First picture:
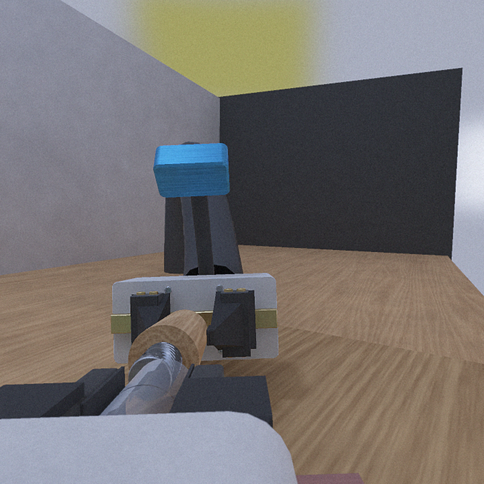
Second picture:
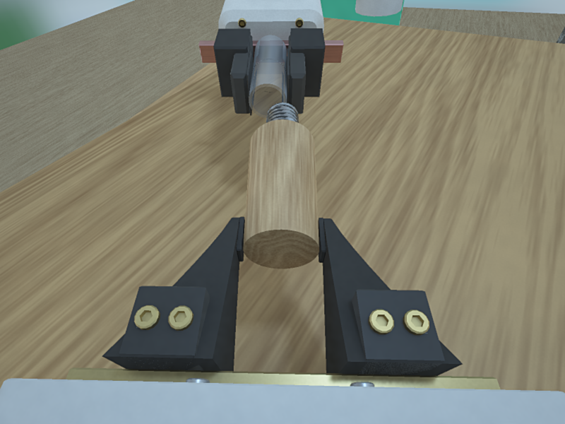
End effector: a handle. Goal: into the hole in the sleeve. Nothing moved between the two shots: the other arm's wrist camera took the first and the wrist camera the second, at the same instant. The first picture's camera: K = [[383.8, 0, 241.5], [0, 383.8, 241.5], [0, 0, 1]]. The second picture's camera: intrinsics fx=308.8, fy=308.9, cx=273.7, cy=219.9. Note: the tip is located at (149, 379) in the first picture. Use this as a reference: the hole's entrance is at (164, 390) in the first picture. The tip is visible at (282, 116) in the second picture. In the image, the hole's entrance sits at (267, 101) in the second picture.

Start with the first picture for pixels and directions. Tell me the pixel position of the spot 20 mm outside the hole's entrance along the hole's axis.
(175, 370)
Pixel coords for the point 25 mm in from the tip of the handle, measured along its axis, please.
(164, 359)
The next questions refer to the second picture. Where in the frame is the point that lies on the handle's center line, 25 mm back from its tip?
(282, 150)
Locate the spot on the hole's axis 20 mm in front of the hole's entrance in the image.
(266, 125)
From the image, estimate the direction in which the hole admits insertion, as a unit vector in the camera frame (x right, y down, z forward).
[0.02, -0.80, 0.60]
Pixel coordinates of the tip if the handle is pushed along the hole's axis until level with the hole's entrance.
(282, 102)
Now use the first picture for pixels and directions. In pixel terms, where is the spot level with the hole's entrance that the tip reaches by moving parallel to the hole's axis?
(140, 391)
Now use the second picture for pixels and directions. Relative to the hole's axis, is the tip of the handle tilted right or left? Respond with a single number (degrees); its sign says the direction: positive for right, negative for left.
0
